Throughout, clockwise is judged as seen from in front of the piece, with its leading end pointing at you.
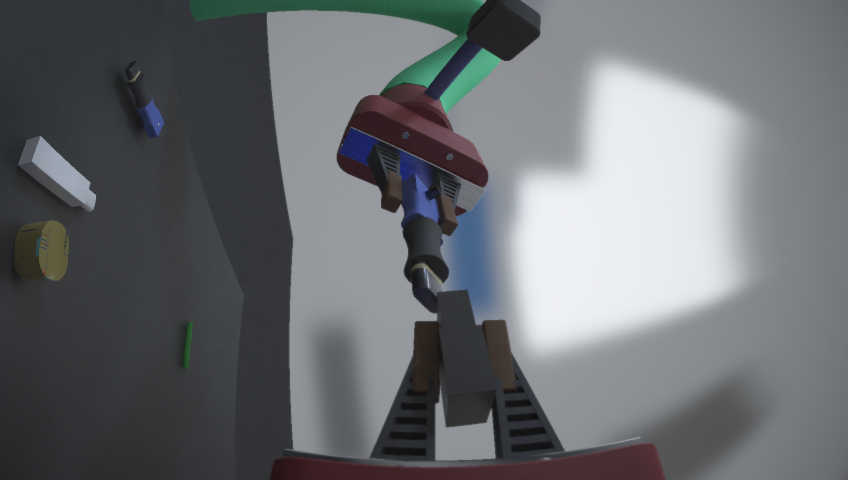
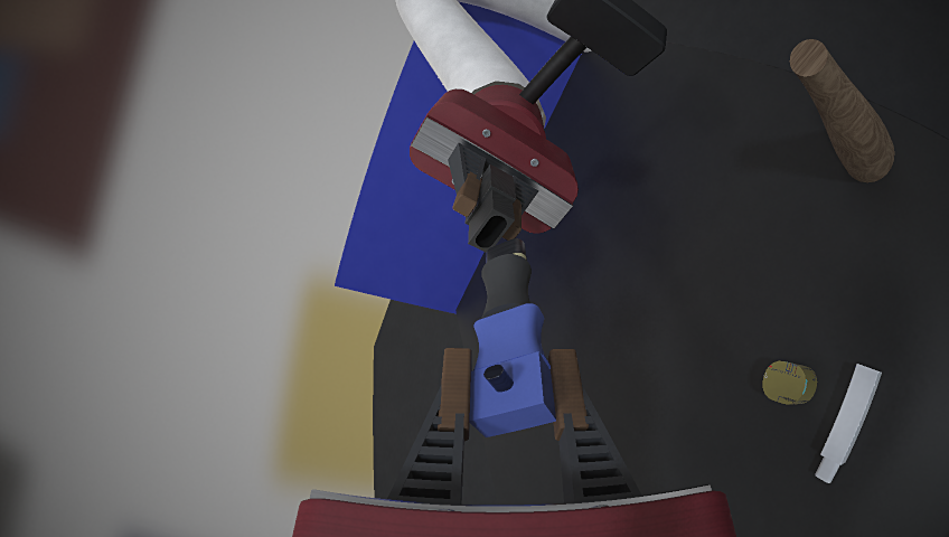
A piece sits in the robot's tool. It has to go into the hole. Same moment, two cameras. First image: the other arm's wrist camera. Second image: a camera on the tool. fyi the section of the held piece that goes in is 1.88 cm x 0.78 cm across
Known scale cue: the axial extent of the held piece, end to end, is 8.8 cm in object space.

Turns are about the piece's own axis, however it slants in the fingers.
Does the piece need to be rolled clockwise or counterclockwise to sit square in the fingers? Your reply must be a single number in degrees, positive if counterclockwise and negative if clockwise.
27
